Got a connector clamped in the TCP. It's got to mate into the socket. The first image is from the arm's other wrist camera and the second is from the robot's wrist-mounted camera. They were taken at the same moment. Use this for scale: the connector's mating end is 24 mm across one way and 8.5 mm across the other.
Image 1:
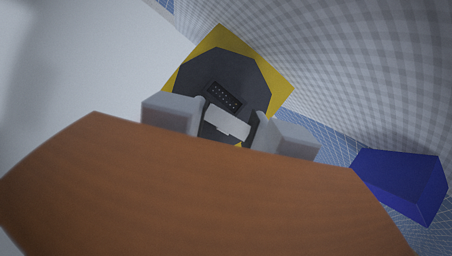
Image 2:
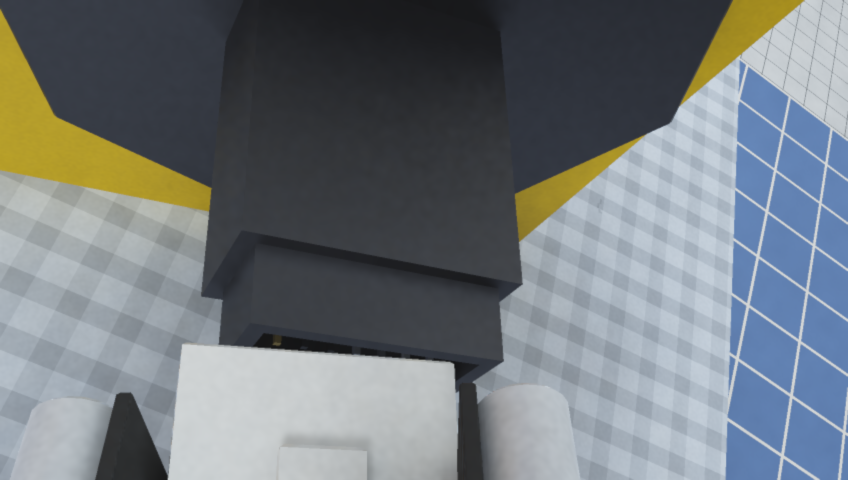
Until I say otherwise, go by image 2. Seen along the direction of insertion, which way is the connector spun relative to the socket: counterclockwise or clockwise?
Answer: It's spun counterclockwise.

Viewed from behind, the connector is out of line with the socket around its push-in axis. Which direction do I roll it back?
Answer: Clockwise

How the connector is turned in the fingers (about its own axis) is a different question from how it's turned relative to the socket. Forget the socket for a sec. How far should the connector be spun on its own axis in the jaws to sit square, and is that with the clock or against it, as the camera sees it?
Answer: 16 degrees against the clock

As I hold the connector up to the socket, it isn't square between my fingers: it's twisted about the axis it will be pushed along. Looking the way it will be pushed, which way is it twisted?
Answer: Clockwise

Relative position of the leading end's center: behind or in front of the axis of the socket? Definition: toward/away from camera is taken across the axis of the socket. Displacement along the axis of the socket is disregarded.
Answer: In front

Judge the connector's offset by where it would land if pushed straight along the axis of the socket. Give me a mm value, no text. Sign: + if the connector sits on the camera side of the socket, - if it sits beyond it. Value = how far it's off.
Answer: 12.9

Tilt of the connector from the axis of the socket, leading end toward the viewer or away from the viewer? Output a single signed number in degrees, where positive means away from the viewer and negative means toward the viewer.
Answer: 0
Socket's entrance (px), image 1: [224, 97]
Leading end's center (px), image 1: [225, 118]
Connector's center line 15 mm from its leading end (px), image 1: [227, 121]
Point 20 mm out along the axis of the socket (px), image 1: [227, 96]
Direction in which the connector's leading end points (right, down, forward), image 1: [-0.07, -0.16, 0.98]
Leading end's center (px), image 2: [315, 368]
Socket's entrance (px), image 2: [361, 363]
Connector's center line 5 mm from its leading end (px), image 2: [313, 421]
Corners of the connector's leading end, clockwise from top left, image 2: [182, 340], [453, 361], [428, 391], [178, 375]
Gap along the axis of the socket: 5.3 mm
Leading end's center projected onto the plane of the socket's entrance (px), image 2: [316, 314]
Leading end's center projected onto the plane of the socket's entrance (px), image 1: [224, 117]

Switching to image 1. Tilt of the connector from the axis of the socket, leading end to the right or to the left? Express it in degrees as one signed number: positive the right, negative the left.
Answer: 0

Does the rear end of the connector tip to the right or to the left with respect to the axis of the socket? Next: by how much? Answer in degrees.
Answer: 0°

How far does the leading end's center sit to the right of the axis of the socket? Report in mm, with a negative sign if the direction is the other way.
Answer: 0.0
